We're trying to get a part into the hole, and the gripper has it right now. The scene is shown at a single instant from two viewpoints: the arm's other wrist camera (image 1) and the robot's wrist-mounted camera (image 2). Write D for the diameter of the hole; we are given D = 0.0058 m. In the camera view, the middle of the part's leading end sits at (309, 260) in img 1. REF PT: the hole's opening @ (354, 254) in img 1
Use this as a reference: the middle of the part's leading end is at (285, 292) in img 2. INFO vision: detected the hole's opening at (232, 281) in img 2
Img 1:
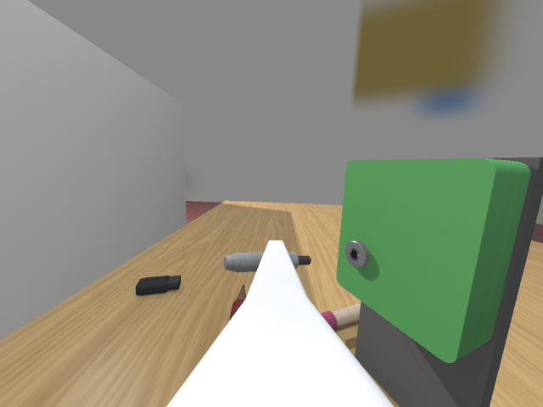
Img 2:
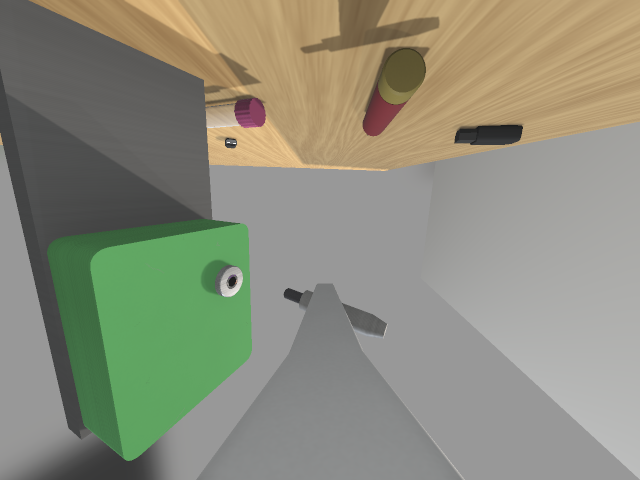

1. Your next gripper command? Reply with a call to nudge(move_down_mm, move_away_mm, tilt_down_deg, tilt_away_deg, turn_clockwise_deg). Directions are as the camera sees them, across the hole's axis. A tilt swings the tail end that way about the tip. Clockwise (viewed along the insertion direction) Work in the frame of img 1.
nudge(1.4, -2.4, 6, 4, 0)
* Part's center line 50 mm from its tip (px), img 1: (229, 262)
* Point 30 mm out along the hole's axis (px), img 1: (317, 261)
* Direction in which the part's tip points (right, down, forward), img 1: [0.90, 0.09, 0.43]
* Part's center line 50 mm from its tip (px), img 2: (380, 329)
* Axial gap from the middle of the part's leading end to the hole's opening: 33.9 mm
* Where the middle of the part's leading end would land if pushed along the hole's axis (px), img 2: (235, 280)
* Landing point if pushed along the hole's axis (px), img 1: (351, 252)
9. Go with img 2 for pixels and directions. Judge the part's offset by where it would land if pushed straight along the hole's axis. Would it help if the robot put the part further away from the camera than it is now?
No
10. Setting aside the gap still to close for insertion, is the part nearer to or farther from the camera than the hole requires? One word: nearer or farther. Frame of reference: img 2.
farther
